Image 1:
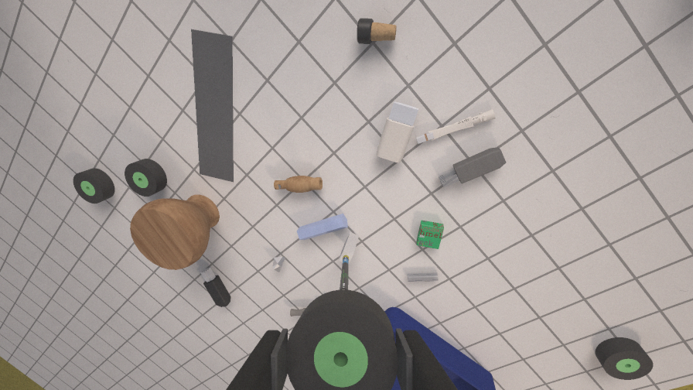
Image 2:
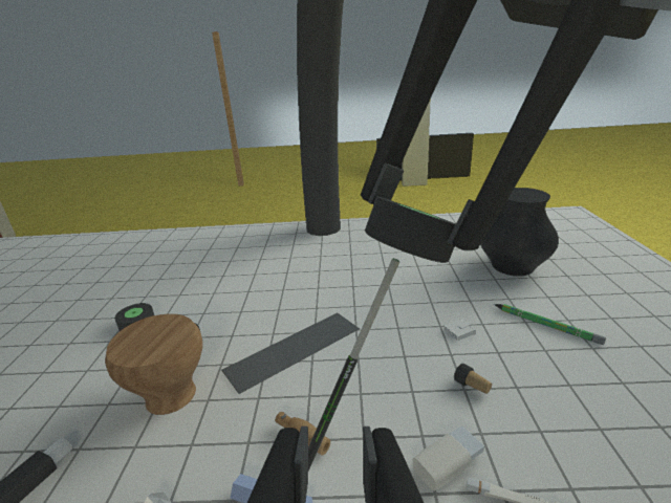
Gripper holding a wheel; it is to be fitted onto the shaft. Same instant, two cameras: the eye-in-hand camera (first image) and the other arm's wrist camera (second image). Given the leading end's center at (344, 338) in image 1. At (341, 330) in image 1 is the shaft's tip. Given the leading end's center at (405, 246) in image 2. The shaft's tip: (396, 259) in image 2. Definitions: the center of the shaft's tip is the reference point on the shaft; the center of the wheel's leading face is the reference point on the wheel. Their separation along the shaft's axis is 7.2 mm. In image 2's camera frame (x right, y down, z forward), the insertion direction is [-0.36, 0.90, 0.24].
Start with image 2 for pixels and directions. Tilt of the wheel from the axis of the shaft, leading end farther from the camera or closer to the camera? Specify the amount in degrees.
Closer, 3°
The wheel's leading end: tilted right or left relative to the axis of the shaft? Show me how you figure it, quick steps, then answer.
Leading end at (405, 246)
10 mm back along its center line: (413, 225)
If it were straight, that would be at (414, 226)
The difference has a component of 1.1 px left
At about 2.28 px/mm, that's 1.1 / 2.28 = 0.5 mm
Its tail end leans asin(0.5 / 10) = 3° that way, so its leading end points right
Answer: Right
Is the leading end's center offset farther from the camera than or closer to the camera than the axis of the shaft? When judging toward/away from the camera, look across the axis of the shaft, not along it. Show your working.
Image 2: leading end at (405, 246), shaft at (396, 259)
Image 1: leading end at (344, 338), shaft at (341, 330)
Let g be the gap along the axis, d the offset away from image 2's camera, and s the offset to the right in image 2
s ≈ 1.4 mm
In image 2 it looks 7.0 mm out along the axis: 0.98 g + 0.2 d = 7.0
In image 1 it looks 2.8 mm out along the axis: 0.4 g - 0.81 d - 0.44 s = 2.8
Solving: g = 7.3 mm, d = -0.6 mm
Answer: Closer
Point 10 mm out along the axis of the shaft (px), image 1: (340, 341)
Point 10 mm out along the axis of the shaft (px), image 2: (405, 239)
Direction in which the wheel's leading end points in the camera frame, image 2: [-0.32, 0.93, 0.19]
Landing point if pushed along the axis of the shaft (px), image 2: (399, 261)
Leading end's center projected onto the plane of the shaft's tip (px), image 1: (344, 330)
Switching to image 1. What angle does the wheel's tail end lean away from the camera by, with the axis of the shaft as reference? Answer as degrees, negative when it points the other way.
-1
